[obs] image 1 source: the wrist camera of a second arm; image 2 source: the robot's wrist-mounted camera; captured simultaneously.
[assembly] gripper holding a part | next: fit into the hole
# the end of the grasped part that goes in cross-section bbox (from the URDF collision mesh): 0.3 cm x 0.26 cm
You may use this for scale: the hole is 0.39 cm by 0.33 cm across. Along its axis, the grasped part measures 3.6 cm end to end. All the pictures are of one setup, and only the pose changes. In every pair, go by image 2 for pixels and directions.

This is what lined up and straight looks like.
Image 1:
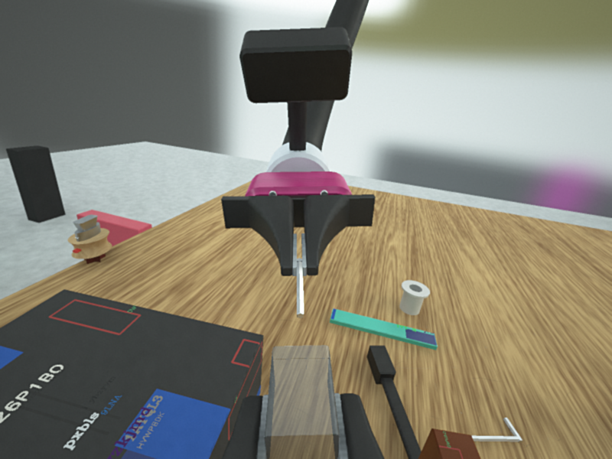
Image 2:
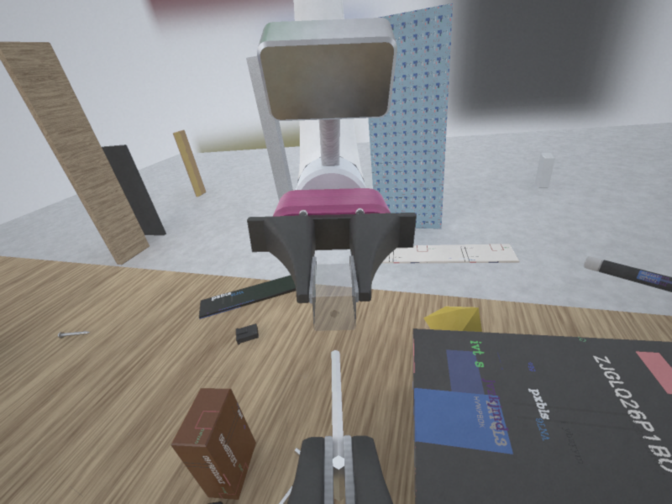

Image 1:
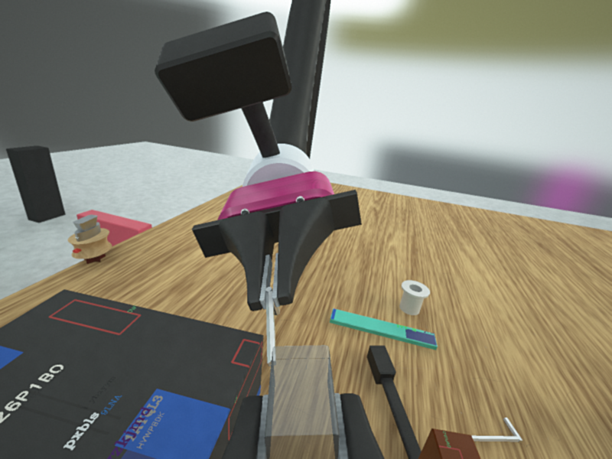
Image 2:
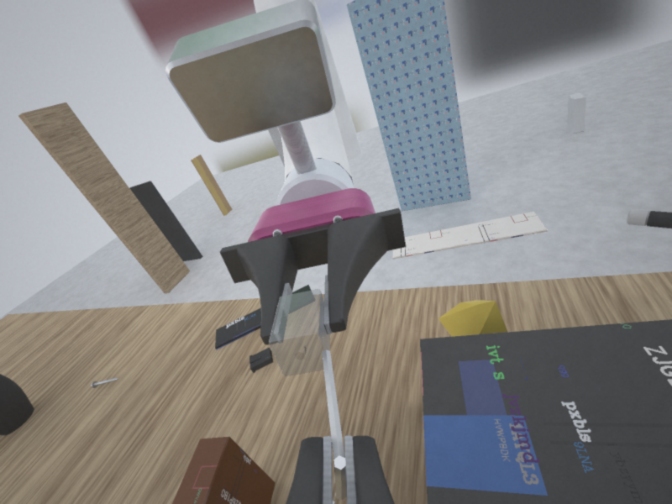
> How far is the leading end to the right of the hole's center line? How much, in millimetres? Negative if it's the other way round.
8.6
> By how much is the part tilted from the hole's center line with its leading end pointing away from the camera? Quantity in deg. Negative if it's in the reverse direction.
1
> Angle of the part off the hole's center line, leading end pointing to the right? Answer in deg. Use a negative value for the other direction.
-6
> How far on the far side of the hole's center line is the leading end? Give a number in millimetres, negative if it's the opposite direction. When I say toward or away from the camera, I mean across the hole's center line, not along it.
-2.7

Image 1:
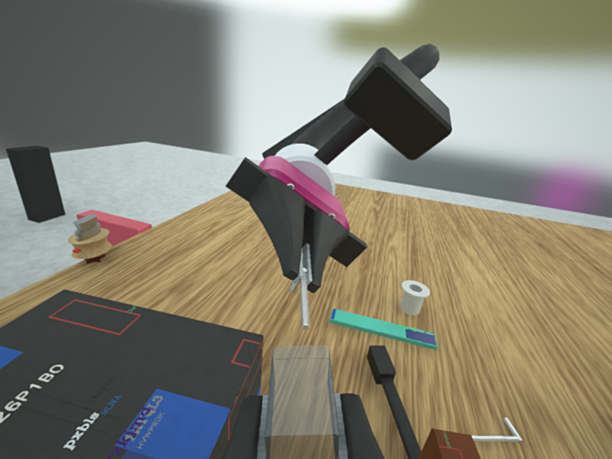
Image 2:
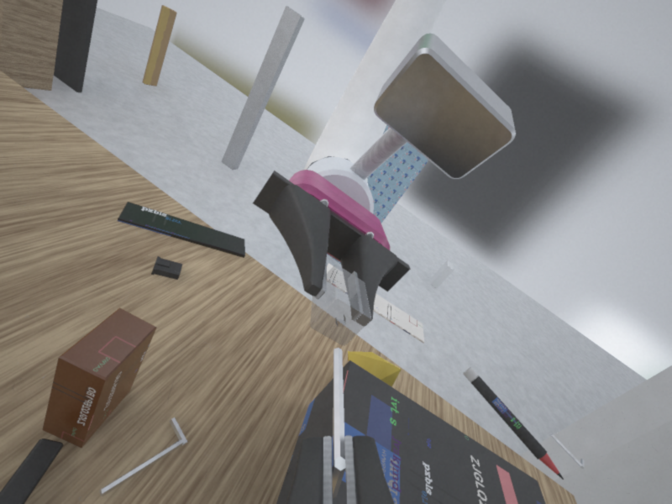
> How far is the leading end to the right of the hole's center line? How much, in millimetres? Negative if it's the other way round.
-1.5
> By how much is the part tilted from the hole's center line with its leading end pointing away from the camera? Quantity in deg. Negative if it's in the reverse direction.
-2
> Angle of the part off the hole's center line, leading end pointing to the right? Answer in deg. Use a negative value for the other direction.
1
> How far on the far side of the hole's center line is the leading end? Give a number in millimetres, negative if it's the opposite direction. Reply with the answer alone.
-1.1

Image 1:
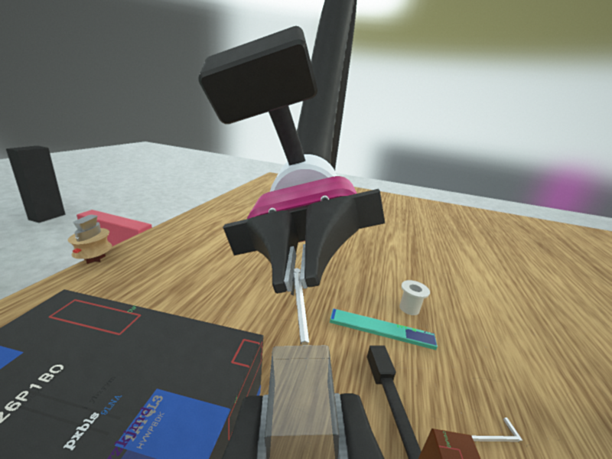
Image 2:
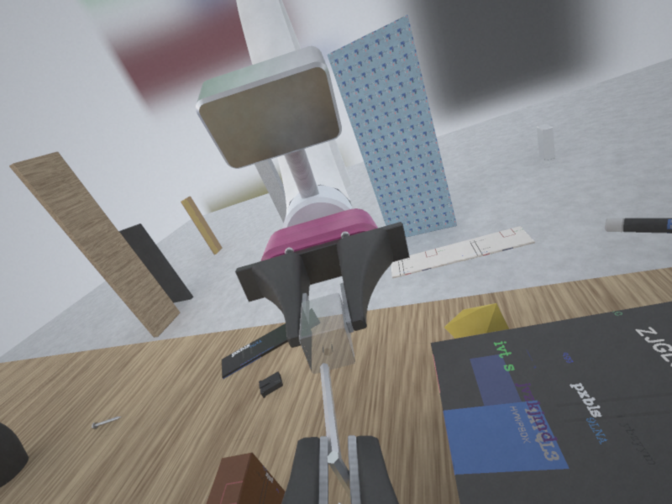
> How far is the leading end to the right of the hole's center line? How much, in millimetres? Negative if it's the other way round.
-1.4
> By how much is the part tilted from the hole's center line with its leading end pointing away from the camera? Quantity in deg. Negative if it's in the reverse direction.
6
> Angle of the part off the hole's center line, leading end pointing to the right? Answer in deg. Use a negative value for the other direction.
-3
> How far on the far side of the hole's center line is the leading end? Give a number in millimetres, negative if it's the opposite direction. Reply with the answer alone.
-0.1

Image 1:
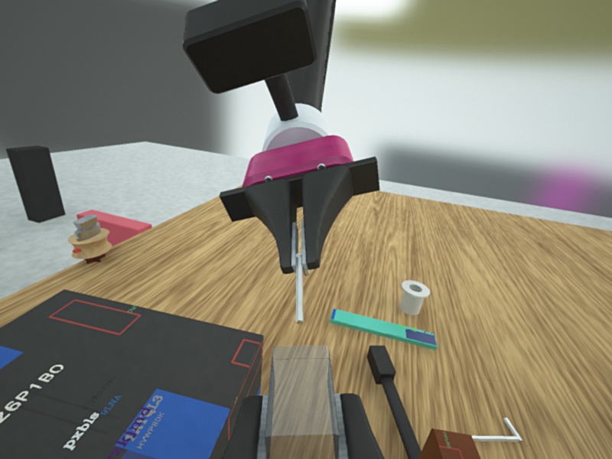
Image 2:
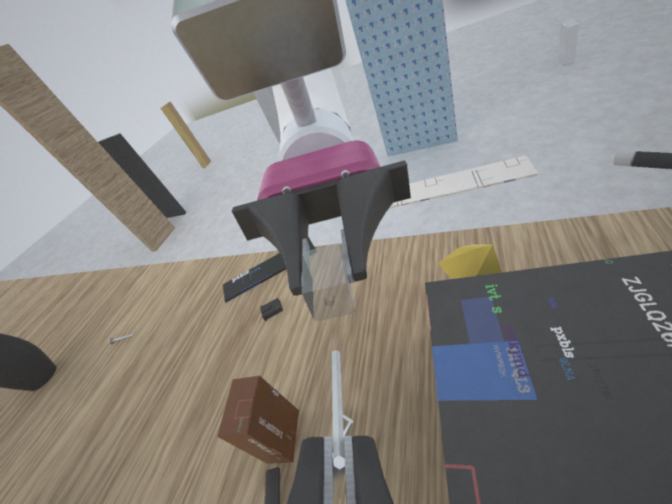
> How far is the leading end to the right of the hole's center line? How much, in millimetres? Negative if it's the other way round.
0.8
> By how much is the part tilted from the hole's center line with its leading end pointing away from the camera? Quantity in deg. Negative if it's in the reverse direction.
10
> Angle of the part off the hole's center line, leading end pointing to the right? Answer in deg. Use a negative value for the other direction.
2
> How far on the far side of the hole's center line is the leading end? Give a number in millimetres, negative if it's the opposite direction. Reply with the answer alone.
2.6
